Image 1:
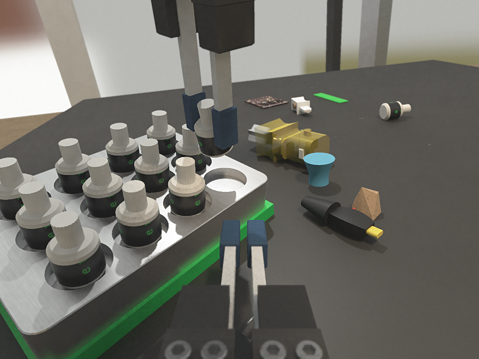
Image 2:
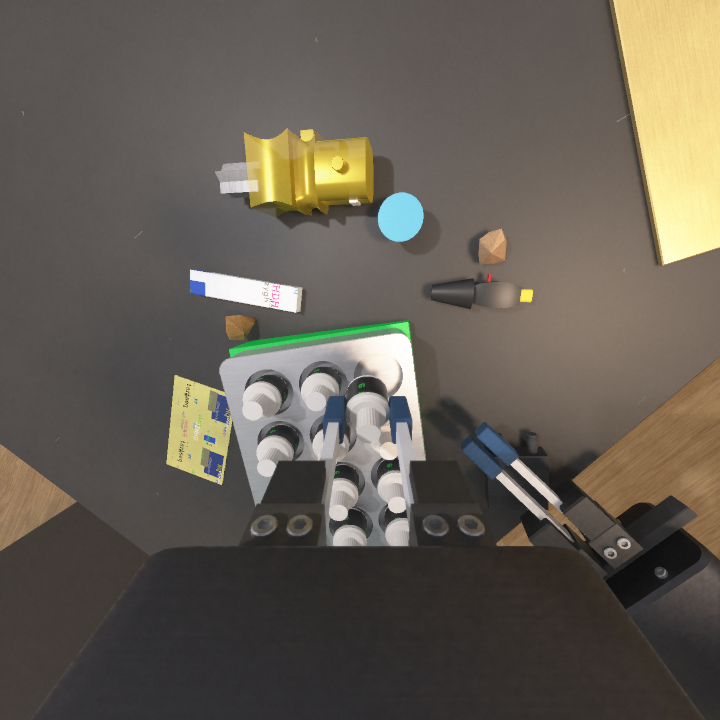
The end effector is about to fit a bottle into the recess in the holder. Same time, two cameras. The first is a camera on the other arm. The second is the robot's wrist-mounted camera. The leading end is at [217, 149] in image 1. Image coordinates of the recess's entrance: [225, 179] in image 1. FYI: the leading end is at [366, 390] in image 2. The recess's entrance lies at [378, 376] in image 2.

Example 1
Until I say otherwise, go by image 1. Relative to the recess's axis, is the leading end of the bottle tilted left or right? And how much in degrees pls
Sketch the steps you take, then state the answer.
Leading end at [217, 149]
30 mm back along its center line: [207, 108]
If it were straight, that would be at [217, 103]
The difference has a component of 9.8 px left
At about 1.75 px/mm, that's 9.8 / 1.75 = 5.6 mm
Its rear end leans asin(5.6 / 30) = 11° that way, so its leading end points right
So: right, 11°

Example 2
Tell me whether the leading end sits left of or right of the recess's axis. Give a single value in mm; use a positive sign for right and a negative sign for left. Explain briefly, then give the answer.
Leading end at [217, 149], recess at [225, 179]
Gap along the axis ≈ 20.0 mm
Pushed straight in, it lands at [217, 175]
Its miss has a component of 7.9 px left
Scale that way ≈ 1.51 px/mm
Offset = 7.9 / 1.51 = 5.2 mm
So: -5.2

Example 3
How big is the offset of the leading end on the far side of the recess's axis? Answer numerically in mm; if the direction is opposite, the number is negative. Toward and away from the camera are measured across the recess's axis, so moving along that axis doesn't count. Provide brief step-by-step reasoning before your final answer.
Image 1: leading end at [217, 149], recess at [225, 179]
Image 2: leading end at [366, 390], recess at [378, 376]
Let g be the gap along the axis, d the offset away from image 1's camera, and s the offset to the right in image 1
s ≈ -5.2 mm
In image 1 it looks 19.0 mm out along the axis: 0.83 g + 0.55 d + 0.01 s = 19.0
In image 2 it looks 6.4 mm out along the axis: 0.29 g - 0.67 d - 0.68 s = 6.4
Solving: g = 20.0 mm, d = 4.4 mm
So: 4.4

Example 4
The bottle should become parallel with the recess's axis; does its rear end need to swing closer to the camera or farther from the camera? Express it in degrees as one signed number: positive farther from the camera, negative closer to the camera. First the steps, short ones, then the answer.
If it were straight, the bottle would be seen about 62° from end-on
It's seen about 52° from end-on
Its rear end leans 62 - 52 = 10° closer to the camera, so its leading end points farther from the camera
So: 10

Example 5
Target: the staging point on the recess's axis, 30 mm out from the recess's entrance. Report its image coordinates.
[225, 137]

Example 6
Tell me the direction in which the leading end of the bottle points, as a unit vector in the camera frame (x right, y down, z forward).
[0.13, 0.71, 0.69]

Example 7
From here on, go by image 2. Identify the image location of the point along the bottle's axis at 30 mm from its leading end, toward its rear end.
[368, 429]

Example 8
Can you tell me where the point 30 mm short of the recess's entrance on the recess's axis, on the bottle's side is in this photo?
[380, 394]

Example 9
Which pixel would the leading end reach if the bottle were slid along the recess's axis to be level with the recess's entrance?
[367, 379]
